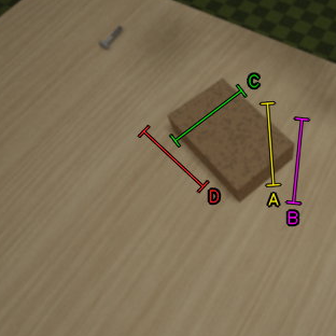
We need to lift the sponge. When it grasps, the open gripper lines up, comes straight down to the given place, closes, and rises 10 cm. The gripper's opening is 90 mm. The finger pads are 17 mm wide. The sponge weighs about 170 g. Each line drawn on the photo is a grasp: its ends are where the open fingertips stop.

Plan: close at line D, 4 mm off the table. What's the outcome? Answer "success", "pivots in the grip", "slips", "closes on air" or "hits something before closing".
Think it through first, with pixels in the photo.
Open fingertips: [143, 131] and [203, 186]
Way in: clear.
Between the pads: nothing. They close 7 mm to the side of it.
Answer: closes on air
